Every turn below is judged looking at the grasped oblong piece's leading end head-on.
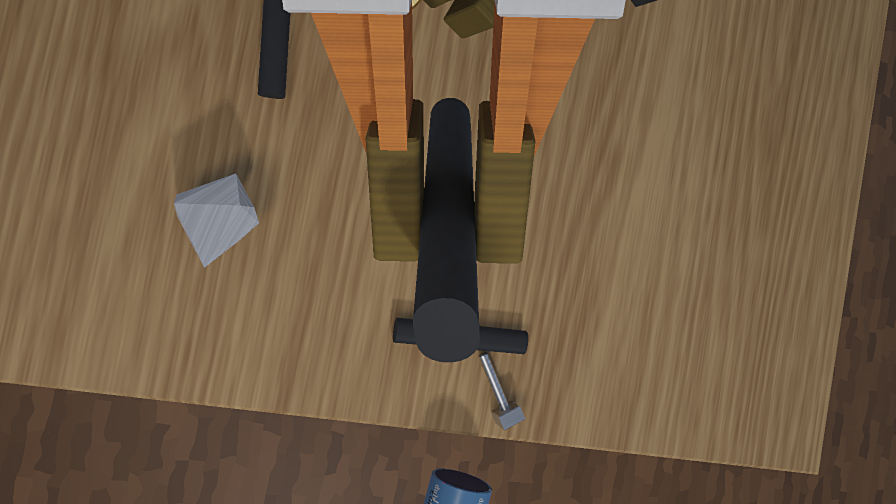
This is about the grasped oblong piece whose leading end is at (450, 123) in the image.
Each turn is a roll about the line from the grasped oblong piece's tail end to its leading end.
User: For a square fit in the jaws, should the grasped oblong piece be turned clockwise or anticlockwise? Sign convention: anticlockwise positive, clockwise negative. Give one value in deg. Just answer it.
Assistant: +6.2
